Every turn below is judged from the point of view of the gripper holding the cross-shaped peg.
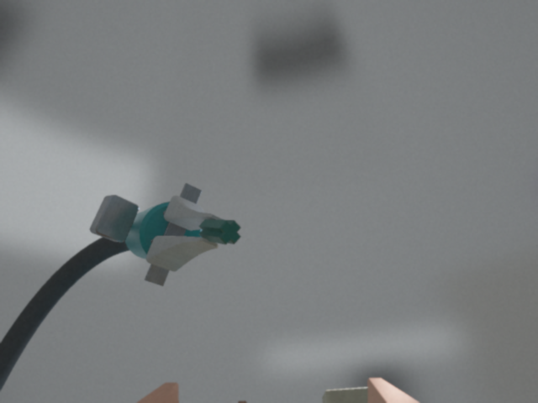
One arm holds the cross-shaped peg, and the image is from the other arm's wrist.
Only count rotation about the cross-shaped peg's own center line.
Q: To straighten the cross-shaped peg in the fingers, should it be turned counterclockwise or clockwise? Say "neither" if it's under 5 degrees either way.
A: Clockwise

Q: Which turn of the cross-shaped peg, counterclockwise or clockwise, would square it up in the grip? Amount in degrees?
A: 22 degrees clockwise
